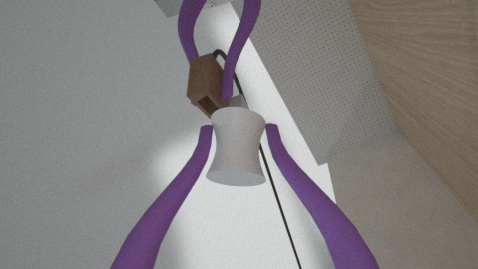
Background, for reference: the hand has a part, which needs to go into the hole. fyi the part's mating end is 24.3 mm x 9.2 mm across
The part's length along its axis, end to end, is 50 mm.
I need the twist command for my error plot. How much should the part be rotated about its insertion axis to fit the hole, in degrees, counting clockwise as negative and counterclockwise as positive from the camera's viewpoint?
8°
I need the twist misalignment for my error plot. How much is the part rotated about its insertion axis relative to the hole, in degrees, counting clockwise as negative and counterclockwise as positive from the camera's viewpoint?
-8°
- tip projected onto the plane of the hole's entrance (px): (239, 101)
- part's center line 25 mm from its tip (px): (238, 138)
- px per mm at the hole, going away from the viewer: 0.8
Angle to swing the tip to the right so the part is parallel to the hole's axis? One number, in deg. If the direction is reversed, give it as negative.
-2
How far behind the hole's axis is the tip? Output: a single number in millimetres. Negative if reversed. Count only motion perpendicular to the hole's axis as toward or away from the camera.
-7.3
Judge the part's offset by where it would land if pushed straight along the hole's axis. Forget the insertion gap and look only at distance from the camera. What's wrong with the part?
Too close to the camera.
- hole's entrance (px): (209, 106)
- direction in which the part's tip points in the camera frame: [0.03, -0.92, 0.38]
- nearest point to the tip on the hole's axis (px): (209, 108)
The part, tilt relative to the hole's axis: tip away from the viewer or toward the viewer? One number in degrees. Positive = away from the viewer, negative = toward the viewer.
-4
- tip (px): (239, 103)
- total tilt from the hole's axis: 4 degrees
